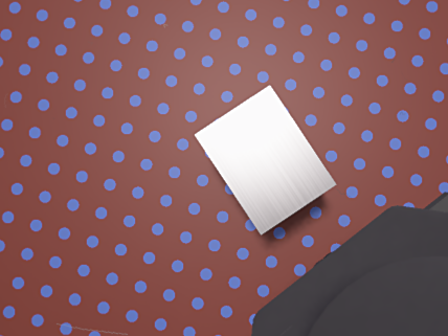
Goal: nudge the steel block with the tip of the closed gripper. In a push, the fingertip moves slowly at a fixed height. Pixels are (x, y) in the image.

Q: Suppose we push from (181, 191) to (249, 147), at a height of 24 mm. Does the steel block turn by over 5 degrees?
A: Yes
